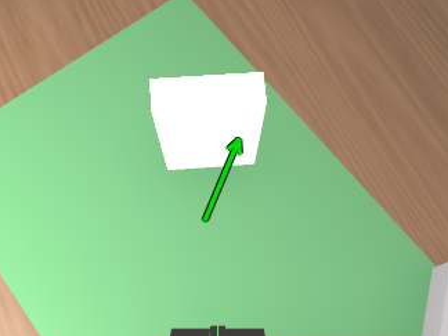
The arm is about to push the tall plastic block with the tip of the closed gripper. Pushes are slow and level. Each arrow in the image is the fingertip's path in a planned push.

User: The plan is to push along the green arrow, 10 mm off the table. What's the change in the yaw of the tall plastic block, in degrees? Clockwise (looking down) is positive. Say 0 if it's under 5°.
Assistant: -34
